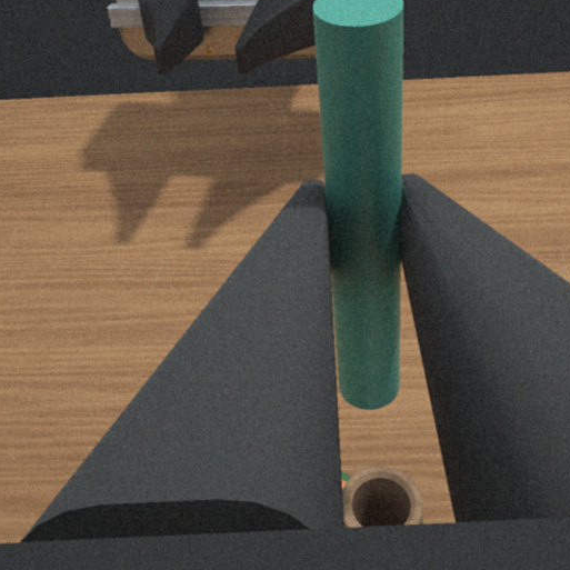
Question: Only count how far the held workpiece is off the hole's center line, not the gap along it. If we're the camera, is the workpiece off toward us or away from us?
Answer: away from us
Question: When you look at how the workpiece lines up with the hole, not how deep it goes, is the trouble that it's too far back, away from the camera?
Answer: Yes
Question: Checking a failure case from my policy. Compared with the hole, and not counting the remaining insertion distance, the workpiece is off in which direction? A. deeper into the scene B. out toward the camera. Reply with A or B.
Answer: A
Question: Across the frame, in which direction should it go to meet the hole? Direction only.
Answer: right
